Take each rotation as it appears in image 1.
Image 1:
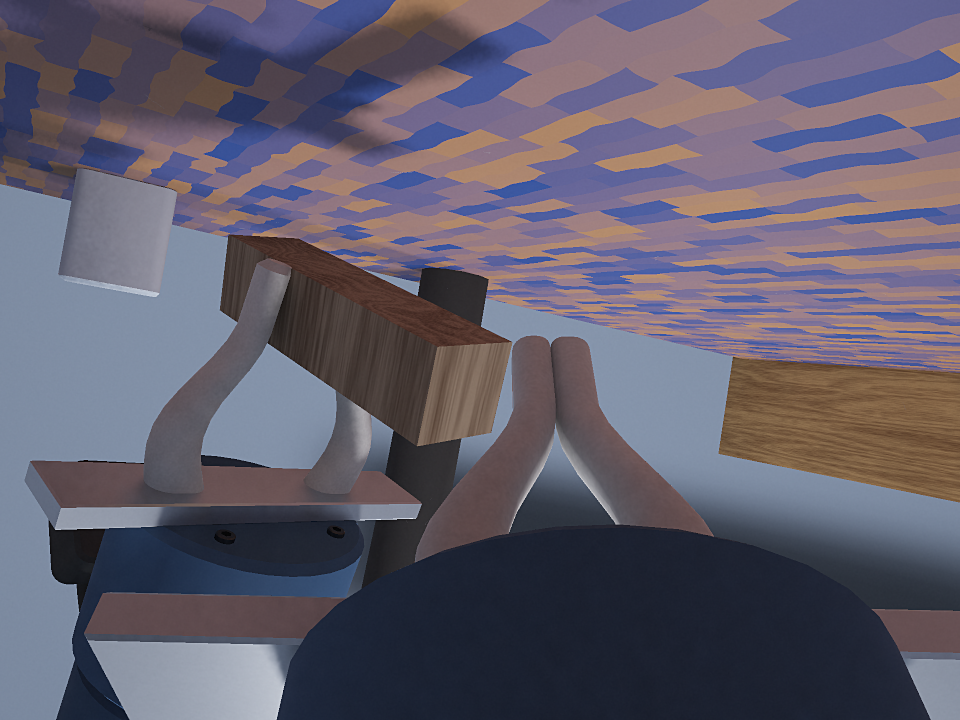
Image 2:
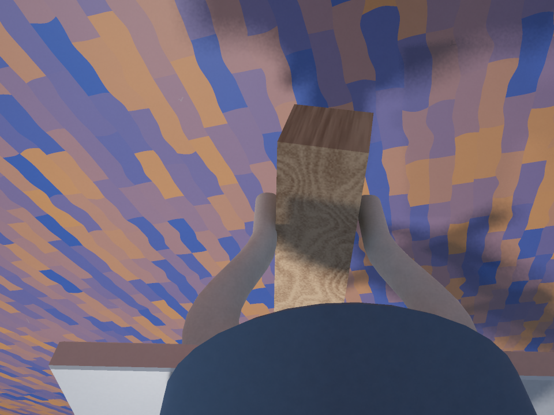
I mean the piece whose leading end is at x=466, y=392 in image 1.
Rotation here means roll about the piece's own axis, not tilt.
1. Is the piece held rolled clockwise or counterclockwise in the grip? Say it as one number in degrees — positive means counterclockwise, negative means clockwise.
12
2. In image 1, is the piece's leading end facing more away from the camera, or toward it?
Toward
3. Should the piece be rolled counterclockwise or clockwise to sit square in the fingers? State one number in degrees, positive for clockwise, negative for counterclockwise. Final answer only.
12
